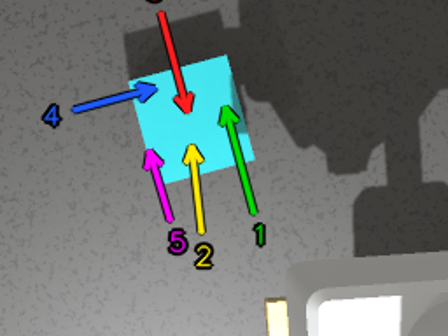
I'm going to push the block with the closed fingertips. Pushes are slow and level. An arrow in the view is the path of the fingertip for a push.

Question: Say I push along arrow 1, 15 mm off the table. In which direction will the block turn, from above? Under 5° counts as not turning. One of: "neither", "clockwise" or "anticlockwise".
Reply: anticlockwise
